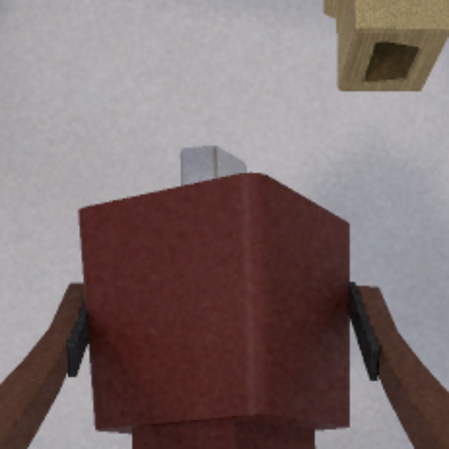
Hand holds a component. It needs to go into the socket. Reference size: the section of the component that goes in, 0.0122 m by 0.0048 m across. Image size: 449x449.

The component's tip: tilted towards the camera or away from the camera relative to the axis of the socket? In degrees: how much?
2 degrees away

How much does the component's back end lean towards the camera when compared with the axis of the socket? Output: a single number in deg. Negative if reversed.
+2

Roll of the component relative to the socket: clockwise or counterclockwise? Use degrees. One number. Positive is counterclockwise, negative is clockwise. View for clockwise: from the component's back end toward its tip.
+29

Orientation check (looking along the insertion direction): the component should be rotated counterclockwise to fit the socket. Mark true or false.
False

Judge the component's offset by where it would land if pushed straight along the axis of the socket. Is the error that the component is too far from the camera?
Yes

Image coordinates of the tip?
(216, 157)

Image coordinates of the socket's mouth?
(391, 64)

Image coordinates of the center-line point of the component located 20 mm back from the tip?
(222, 300)

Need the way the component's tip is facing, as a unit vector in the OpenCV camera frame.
[-0.04, -0.96, 0.29]

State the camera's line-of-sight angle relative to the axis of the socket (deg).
67

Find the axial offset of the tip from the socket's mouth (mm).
4.4

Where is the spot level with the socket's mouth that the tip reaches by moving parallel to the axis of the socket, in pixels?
(217, 127)

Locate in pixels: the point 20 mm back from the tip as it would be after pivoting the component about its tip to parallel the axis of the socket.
(214, 301)
